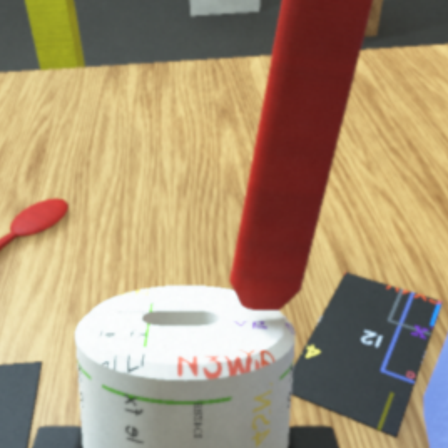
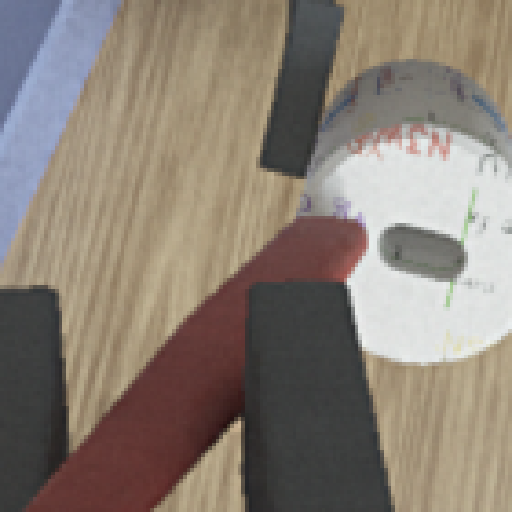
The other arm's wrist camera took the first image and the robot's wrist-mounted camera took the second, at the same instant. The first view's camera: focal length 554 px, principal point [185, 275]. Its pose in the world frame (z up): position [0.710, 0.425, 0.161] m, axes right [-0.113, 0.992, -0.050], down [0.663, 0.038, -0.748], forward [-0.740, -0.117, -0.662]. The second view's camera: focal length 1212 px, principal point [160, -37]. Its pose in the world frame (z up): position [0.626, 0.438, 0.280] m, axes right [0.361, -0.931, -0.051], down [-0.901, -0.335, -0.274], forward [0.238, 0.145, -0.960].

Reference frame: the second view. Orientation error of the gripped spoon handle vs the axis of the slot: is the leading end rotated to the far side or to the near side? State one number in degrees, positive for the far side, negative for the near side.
7.3
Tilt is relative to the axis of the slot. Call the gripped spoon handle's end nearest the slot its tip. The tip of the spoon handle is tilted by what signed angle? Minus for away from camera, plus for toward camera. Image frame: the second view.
-7.3°
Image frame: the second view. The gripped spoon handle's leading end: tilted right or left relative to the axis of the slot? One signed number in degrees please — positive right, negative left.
6.9
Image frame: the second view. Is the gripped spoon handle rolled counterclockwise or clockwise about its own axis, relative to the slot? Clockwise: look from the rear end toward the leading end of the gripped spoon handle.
Counterclockwise
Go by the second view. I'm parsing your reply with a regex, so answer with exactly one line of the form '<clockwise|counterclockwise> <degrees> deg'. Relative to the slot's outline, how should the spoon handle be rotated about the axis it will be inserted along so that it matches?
clockwise 13.8 deg
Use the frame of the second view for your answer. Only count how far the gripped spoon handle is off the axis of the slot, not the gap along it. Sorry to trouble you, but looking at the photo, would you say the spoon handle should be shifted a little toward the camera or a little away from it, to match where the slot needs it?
away
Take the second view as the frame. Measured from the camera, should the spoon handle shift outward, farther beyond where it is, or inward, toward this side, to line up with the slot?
Outward
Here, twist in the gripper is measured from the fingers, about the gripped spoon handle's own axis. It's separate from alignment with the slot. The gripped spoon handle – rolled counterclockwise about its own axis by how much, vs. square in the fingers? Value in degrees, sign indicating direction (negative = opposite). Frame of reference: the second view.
-0.6
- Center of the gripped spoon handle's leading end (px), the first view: [260, 305]
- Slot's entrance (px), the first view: [180, 317]
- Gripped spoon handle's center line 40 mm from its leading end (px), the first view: [316, 53]
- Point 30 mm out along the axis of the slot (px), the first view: [179, 137]
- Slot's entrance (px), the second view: [422, 252]
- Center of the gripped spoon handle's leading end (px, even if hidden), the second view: [331, 233]
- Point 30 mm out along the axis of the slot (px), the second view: [426, 335]
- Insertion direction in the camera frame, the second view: [0.19, -0.11, 0.98]
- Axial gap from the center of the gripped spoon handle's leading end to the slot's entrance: 2.4 mm
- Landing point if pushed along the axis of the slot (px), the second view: [332, 228]
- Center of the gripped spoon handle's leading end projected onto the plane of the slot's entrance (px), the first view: [260, 318]
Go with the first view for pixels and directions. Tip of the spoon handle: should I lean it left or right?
Right.
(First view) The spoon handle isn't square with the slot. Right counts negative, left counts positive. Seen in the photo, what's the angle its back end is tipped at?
-8.3°
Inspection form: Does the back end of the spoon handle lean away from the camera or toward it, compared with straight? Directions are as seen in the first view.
The back end leans 5.5° toward the camera.
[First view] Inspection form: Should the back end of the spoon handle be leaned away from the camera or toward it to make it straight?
The back end should be leaned 5.5° away from the camera.
